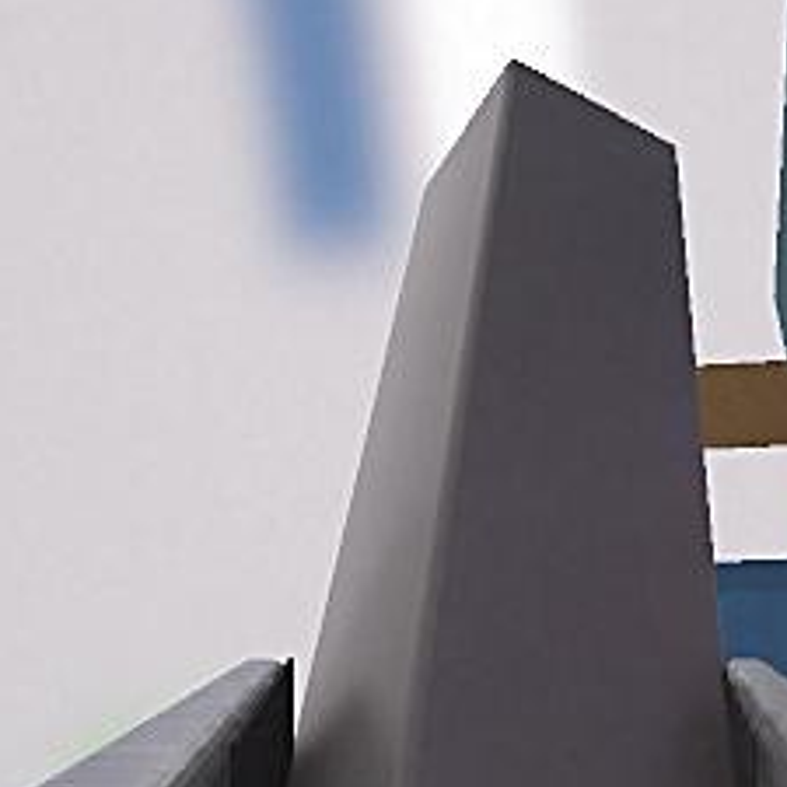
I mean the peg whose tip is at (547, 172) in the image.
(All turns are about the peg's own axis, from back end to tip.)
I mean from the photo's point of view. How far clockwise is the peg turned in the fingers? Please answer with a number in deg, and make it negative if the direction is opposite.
31
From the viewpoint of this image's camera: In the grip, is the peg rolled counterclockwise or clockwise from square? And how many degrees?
Clockwise, 31°
